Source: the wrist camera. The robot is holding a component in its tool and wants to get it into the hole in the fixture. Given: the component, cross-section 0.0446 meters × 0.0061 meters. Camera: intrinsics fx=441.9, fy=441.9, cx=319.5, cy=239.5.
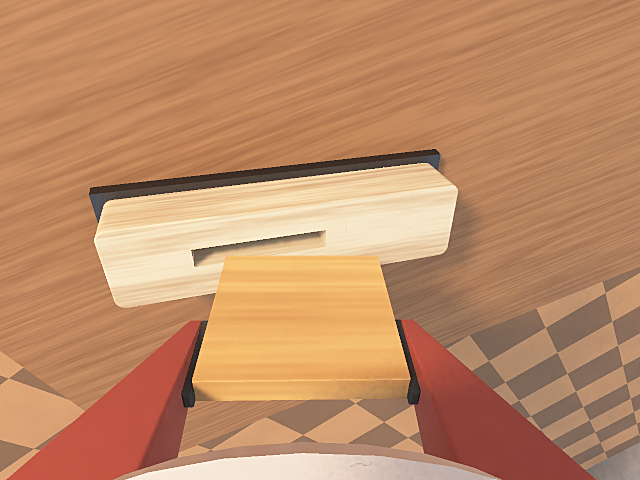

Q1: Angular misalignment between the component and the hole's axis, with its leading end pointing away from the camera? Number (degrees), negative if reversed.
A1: 5

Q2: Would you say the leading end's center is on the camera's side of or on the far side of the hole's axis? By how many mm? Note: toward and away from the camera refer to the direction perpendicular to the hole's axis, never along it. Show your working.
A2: Leading end at [302, 263], hole at [261, 248]
Gap along the axis ≈ 21.1 mm
Pushed straight in, it lands at [287, 227]
Its miss has a component of 11.0 px towards the camera
Scale that way ≈ 2.45 px/mm
Offset = 11.0 / 2.45 = 4.5 mm
=> 4.5 mm to the camera's side

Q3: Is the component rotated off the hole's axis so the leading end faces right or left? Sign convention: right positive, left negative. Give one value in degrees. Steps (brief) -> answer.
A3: Leading end at [302, 263]
30 mm back along its center line: [302, 333]
If it were straight, that would be at [330, 334]
The difference has a component of 26.8 px left
At about 4.14 px/mm, that's 26.8 / 4.14 = 6.5 mm
Its back end leans asin(6.5 / 30) = 13° that way, so its leading end points right
=> 13

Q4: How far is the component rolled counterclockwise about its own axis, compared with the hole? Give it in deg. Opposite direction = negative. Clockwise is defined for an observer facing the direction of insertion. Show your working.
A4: Across its leading end, its midline runs from [227, 263] to [376, 263]
Matched to the hole, that would run from [227, 265] to [376, 261]
So it's rolled about 2° clockwise
=> -2

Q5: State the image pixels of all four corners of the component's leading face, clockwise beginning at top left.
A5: [226, 255], [377, 255], [375, 271], [228, 272]

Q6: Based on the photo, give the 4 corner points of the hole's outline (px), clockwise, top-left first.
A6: [191, 249], [326, 229], [326, 246], [194, 267]

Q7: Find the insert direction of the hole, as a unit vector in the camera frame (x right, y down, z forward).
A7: [-0.26, -0.53, 0.81]

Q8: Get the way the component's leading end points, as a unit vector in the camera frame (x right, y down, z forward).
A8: [-0.03, -0.51, 0.86]

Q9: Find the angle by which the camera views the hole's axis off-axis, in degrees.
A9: 35

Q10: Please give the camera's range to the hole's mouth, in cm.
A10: 15.2 cm
